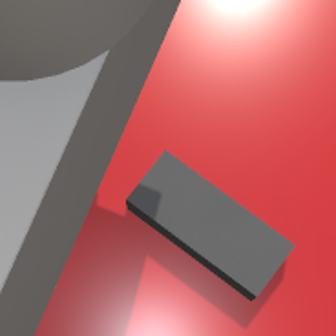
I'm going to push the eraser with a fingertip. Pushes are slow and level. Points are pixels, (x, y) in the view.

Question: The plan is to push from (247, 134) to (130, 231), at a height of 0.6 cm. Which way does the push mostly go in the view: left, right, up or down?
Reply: left

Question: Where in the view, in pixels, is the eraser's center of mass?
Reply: (208, 226)

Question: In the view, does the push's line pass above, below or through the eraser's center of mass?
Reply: Above it

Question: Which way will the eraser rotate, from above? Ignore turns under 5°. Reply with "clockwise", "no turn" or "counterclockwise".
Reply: counterclockwise
